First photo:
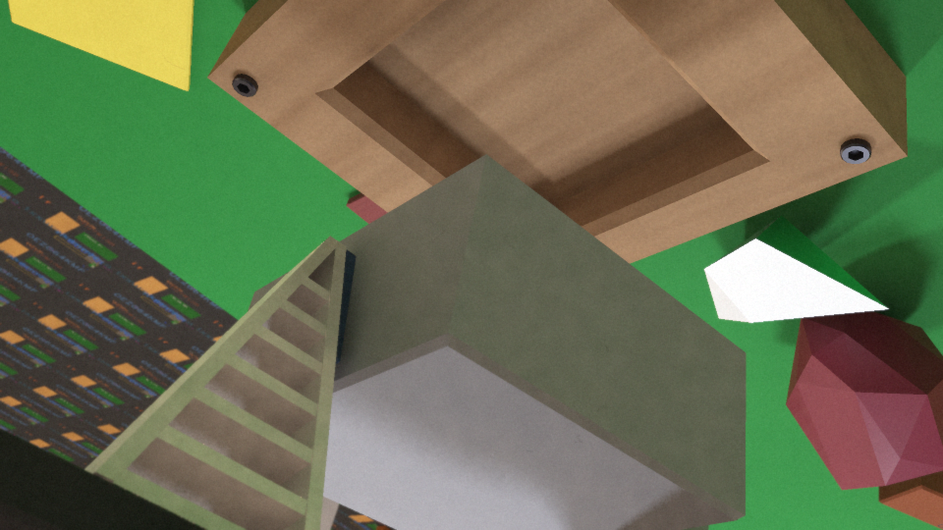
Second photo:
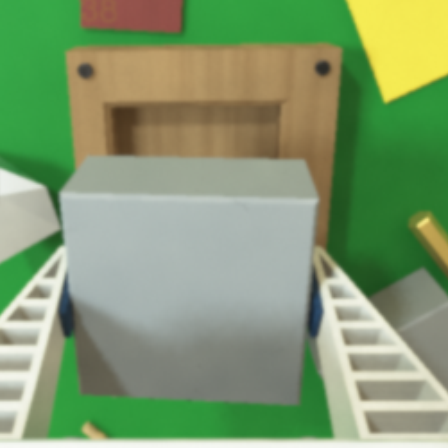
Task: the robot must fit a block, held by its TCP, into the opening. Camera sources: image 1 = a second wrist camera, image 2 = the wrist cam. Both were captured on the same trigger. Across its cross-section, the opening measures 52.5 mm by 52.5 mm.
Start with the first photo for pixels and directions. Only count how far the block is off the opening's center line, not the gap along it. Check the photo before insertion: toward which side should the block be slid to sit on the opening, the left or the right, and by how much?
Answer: The left, 2.5 mm
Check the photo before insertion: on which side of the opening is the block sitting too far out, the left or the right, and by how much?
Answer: The right, 2.5 mm
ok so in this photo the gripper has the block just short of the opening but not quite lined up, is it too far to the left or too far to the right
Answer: too far to the right
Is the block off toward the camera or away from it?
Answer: toward
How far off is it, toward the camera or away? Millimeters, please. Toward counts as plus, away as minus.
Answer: +2.0 mm
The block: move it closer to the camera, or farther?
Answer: Farther
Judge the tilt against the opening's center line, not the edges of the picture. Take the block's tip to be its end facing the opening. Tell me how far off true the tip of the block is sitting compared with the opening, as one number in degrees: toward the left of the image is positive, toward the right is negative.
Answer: 5°
